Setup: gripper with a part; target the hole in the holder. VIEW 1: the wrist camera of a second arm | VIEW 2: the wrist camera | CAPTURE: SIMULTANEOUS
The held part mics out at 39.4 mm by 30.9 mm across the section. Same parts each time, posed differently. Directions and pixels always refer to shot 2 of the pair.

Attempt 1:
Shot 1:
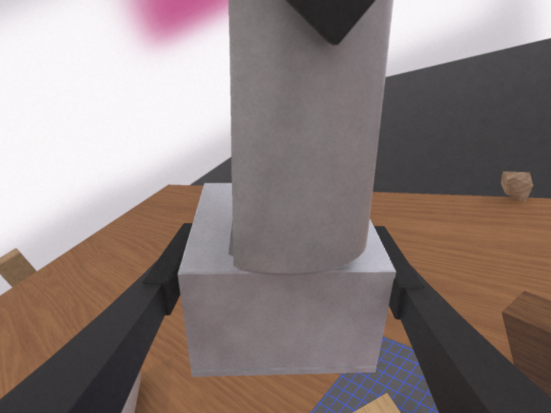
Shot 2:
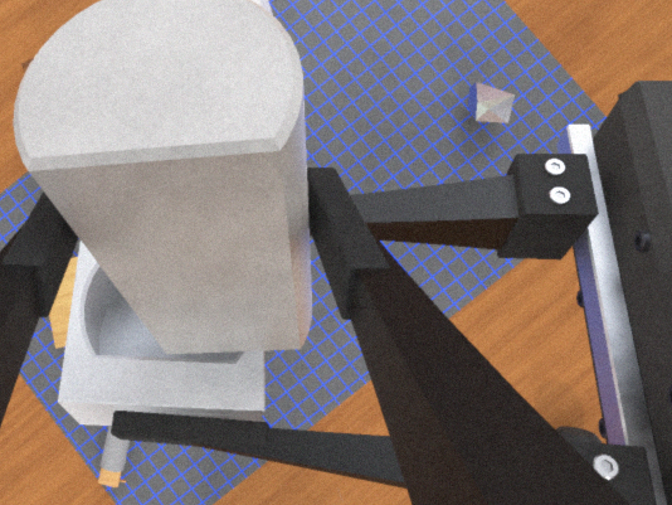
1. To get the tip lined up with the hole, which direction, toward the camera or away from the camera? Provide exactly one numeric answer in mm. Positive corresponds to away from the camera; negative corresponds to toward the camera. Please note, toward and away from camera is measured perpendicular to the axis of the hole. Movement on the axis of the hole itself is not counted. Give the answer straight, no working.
1.5

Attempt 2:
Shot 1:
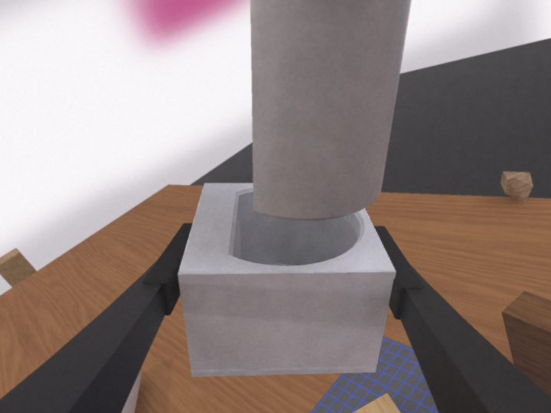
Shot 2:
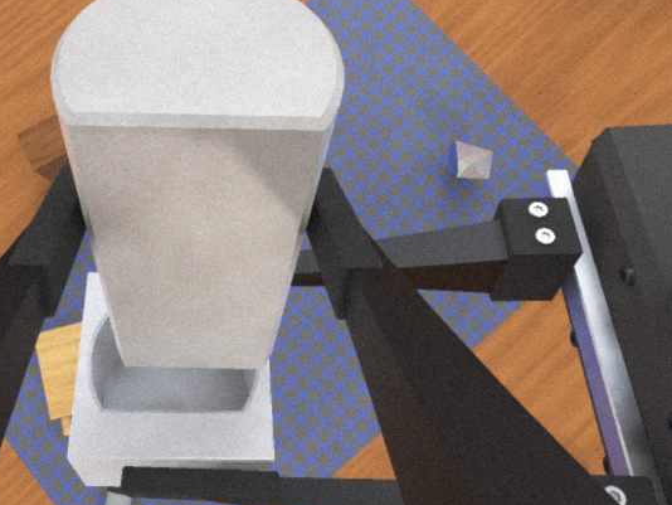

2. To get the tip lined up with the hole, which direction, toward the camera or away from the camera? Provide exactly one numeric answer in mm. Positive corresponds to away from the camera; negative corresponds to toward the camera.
-3.5

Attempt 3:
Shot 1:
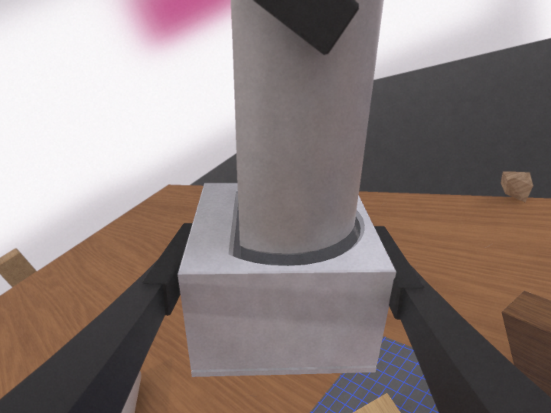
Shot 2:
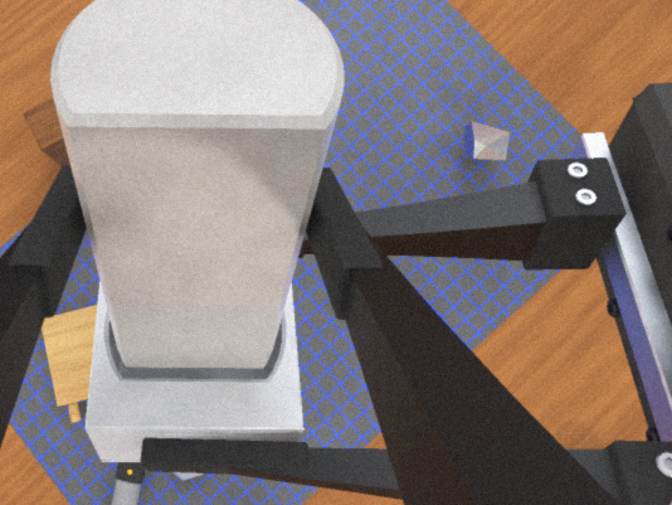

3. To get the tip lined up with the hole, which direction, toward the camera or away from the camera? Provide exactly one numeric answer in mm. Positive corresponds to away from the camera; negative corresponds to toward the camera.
0.0

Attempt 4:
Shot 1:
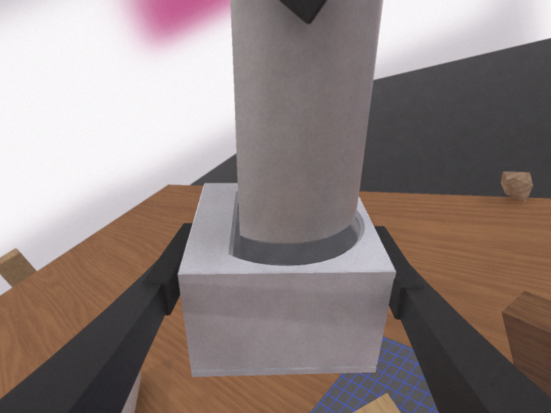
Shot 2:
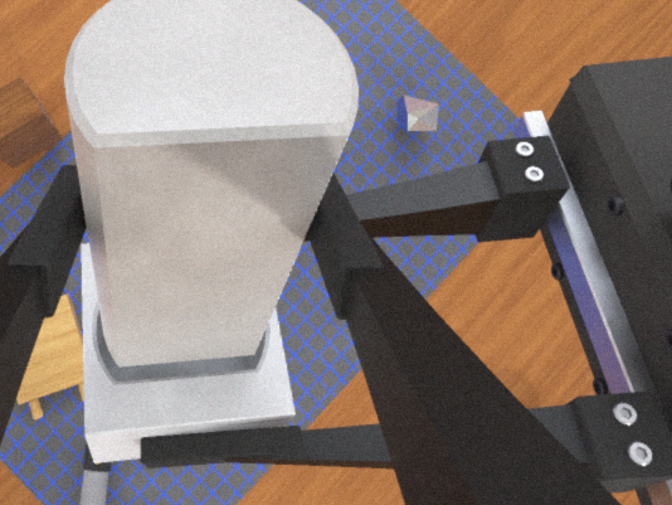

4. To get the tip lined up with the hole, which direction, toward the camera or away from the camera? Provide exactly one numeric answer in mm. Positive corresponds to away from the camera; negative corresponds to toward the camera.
-0.1

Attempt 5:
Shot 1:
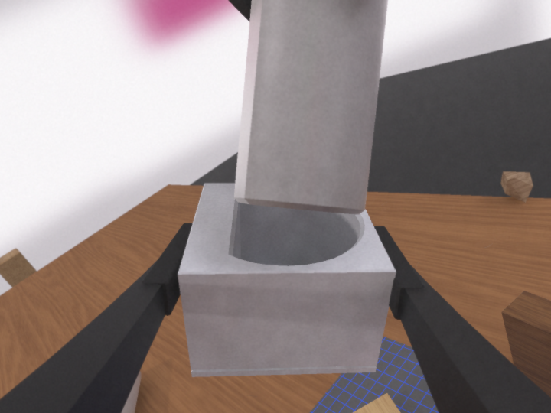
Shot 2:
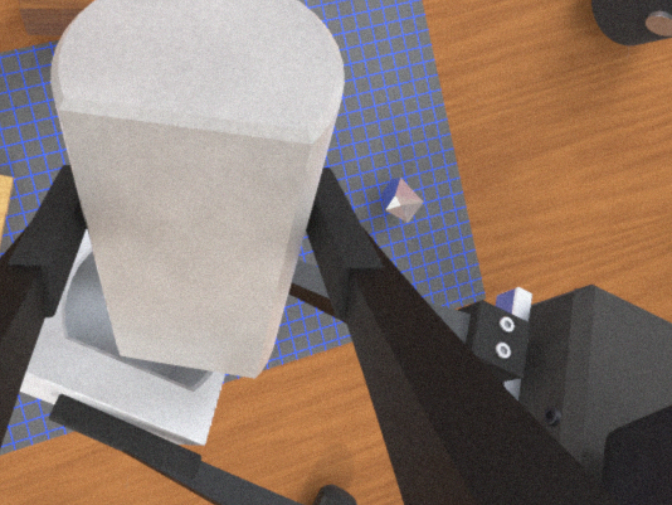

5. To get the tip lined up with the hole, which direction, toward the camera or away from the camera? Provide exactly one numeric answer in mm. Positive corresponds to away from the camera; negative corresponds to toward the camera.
-6.5
